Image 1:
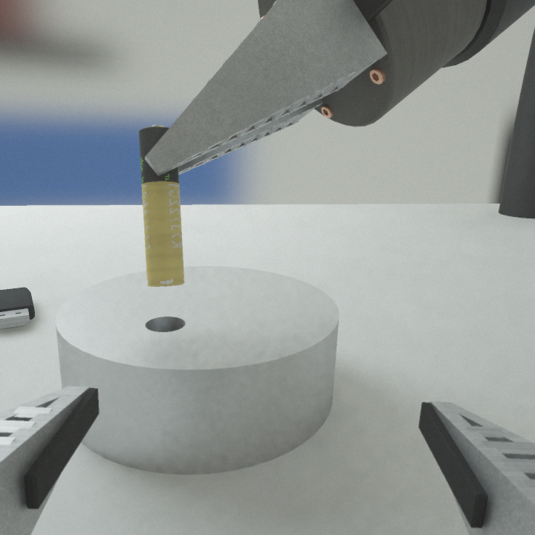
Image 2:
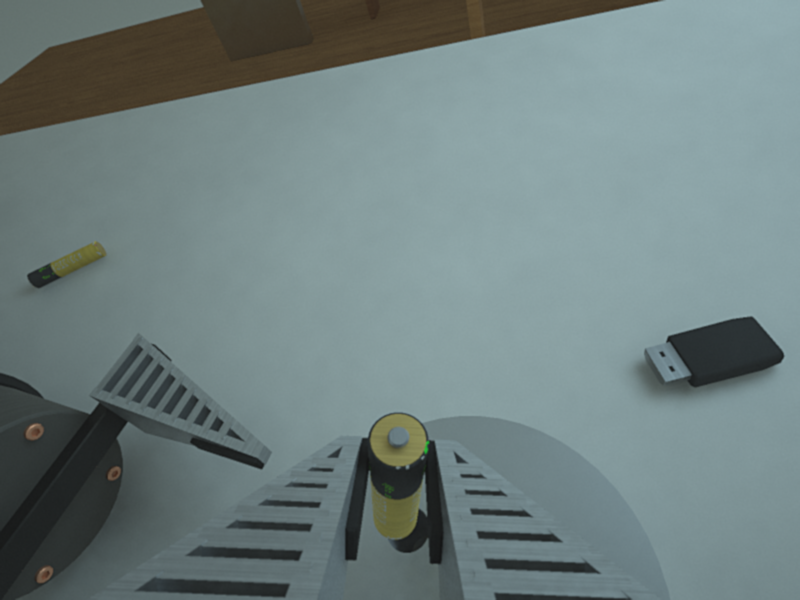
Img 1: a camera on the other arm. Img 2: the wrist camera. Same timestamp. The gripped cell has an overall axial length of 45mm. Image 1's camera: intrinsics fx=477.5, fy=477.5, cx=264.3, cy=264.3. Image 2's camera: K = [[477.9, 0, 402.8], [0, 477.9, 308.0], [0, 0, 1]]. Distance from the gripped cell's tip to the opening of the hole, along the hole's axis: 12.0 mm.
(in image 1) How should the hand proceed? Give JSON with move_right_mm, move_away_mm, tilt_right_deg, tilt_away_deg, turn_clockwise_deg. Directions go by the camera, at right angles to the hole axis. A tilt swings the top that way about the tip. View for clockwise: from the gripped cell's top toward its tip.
{"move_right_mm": -0.5, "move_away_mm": 0.3, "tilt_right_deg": 1, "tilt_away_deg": -15, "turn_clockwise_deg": 0}
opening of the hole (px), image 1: (165, 324)
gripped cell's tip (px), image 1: (166, 285)
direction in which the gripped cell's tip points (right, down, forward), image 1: [0.05, 1.00, 0.02]
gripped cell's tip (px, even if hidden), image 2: (395, 516)
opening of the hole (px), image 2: (407, 528)
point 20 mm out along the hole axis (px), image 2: (387, 503)
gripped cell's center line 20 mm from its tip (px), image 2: (396, 487)
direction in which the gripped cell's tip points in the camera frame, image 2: [-0.03, 0.64, 0.77]
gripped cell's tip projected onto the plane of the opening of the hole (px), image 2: (406, 530)
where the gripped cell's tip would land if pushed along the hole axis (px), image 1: (167, 324)
